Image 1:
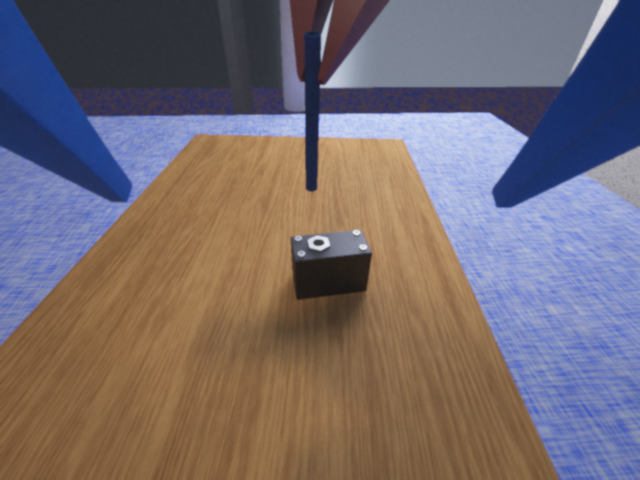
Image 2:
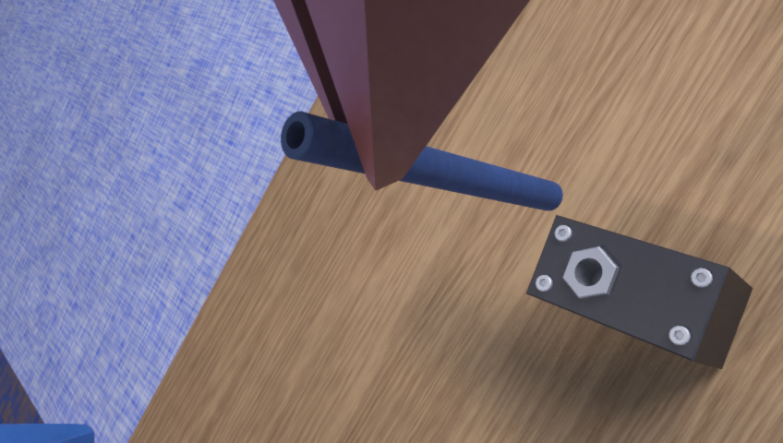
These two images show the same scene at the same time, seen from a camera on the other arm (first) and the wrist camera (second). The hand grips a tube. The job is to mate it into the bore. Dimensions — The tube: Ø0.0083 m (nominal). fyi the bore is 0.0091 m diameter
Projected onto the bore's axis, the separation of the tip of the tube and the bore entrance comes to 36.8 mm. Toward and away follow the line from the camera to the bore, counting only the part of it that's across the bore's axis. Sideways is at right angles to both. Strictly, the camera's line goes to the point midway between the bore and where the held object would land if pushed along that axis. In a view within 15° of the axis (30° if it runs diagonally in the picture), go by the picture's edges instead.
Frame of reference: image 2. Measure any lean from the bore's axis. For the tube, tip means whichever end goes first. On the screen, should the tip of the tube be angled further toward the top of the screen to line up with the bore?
No
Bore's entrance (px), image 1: [318, 242]
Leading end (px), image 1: [311, 187]
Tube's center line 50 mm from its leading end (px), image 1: [312, 117]
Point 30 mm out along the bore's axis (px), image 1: [319, 207]
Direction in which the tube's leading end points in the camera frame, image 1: [-0.03, 0.66, 0.75]
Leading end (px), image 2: [549, 196]
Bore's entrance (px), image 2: [588, 272]
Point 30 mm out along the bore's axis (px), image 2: [549, 253]
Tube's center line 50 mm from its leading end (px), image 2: [440, 169]
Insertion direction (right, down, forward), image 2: [0.60, 0.23, 0.77]
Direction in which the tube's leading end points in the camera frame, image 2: [0.66, 0.08, 0.75]
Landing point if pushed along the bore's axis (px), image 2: [596, 226]
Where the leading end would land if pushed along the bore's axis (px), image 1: [311, 231]
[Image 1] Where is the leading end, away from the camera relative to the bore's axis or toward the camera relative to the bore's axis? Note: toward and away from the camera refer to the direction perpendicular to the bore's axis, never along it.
Away
